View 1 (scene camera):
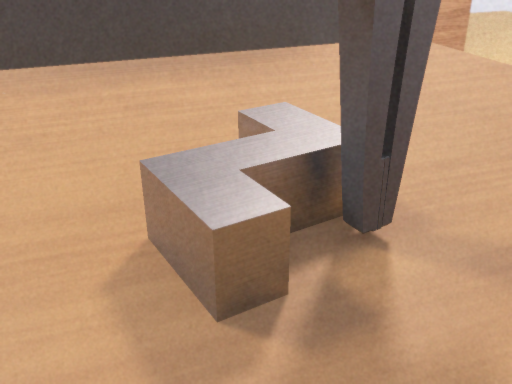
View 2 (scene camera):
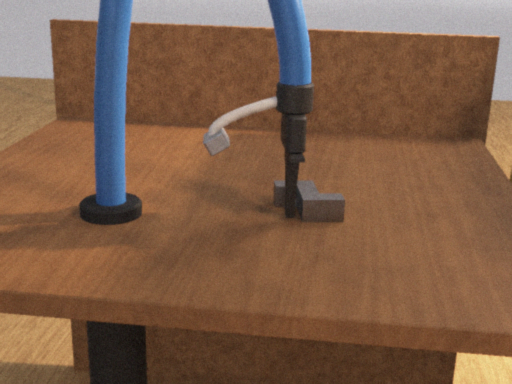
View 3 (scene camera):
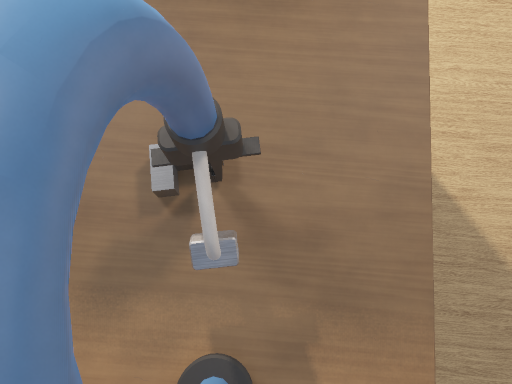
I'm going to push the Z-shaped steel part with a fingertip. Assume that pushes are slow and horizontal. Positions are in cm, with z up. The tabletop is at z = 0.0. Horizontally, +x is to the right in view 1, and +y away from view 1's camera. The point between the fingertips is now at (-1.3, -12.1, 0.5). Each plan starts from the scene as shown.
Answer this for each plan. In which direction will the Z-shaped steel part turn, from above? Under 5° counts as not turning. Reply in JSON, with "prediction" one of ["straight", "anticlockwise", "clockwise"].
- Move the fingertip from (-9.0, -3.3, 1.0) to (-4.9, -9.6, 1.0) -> {"prediction": "clockwise"}
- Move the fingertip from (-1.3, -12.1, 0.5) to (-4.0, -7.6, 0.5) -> {"prediction": "anticlockwise"}
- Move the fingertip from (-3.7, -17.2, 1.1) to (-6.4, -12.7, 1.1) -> {"prediction": "clockwise"}
